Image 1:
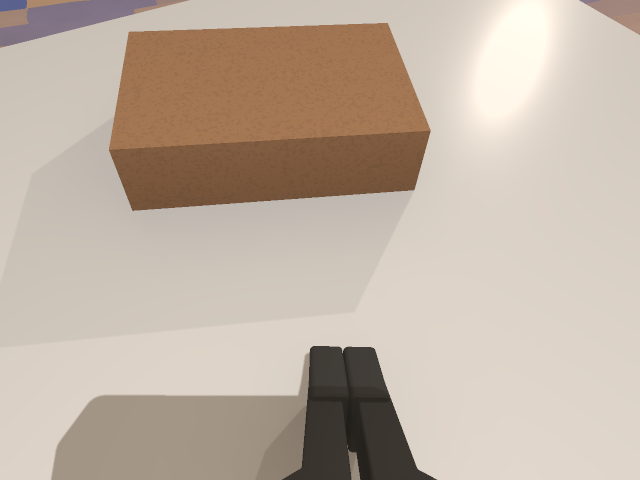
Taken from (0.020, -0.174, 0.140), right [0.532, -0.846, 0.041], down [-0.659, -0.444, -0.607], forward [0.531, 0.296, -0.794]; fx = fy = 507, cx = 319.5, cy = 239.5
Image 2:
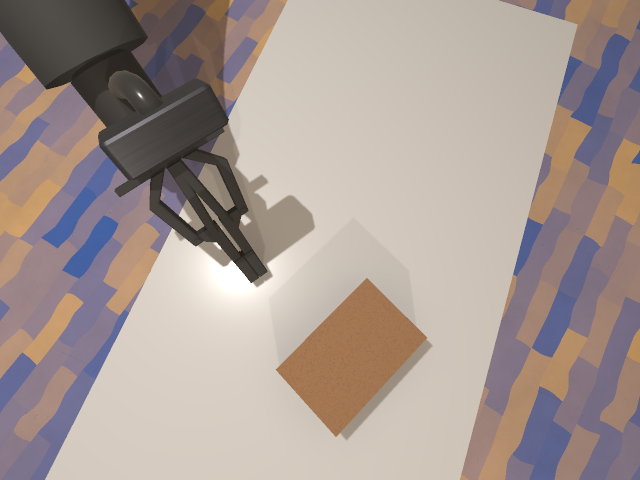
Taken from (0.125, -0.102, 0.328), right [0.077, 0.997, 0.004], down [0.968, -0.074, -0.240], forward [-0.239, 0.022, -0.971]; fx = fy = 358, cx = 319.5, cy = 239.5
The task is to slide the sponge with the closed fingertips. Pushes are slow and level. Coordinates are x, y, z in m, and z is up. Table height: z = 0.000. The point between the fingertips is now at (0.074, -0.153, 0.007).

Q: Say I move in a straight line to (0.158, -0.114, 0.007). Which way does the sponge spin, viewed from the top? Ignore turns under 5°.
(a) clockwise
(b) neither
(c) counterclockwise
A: c

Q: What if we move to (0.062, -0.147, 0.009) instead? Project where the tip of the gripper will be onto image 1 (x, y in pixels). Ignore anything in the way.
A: (297, 391)

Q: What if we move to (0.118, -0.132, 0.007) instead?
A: (354, 234)
